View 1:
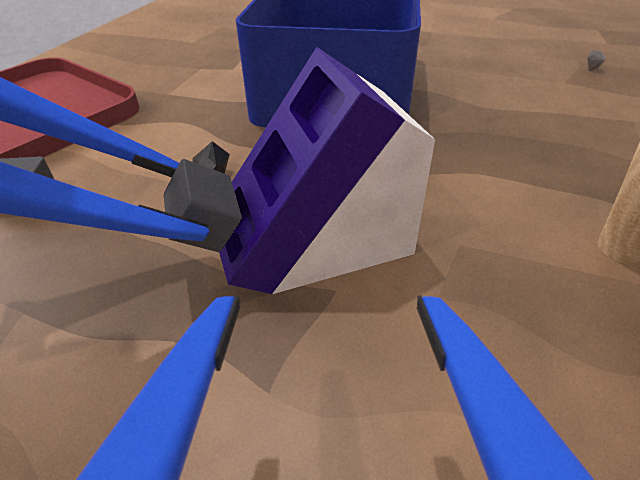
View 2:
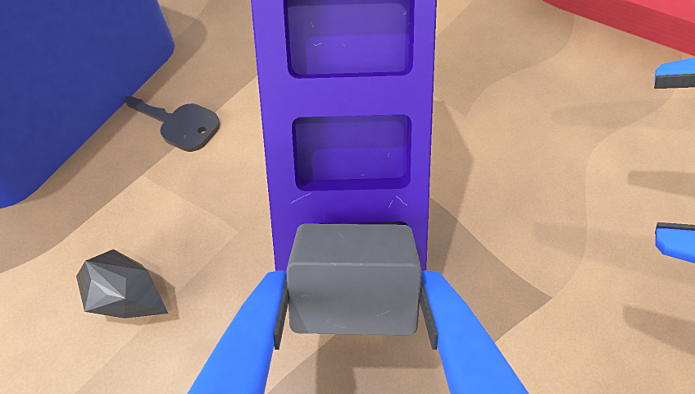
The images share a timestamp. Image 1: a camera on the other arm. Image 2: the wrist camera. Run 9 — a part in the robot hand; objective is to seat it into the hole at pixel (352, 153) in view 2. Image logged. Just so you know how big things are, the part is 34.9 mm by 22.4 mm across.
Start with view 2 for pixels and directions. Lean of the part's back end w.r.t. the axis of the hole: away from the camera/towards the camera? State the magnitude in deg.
1 deg away
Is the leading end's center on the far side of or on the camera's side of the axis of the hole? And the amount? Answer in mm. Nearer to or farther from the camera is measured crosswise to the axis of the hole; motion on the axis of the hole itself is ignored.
30.6 mm to the far side
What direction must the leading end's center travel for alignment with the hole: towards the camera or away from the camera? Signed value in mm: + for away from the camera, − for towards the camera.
-30.6
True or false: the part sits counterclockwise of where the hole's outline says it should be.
False.
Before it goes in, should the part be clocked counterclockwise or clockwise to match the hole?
counterclockwise
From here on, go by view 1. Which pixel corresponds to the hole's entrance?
(272,167)
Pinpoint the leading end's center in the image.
(224,212)
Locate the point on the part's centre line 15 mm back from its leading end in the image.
(194,203)
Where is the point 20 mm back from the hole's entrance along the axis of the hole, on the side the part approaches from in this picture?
(234,150)
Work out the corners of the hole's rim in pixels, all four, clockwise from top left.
(275,127), (298,167), (269,209), (250,166)
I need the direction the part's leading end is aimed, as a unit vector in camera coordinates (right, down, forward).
[0.78, 0.26, 0.57]
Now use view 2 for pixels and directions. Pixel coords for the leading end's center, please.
(354,256)
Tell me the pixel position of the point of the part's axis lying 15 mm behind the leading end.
(353,282)
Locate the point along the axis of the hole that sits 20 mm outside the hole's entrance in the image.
(353,174)
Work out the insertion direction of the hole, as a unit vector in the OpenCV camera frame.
[0.00, -0.36, 0.93]
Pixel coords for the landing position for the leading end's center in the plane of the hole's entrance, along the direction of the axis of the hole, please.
(353,245)
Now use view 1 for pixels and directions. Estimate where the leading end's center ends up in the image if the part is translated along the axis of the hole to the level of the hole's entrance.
(239,217)
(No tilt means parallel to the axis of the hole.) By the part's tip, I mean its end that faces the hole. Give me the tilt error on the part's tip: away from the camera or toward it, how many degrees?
Toward the camera, 2°
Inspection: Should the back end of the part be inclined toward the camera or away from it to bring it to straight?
The back end should be inclined 2° toward the camera.
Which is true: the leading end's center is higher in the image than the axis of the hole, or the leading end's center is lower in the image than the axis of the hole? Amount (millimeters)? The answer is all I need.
27.3 mm lower
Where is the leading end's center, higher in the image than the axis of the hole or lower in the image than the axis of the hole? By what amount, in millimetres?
27.3 mm lower
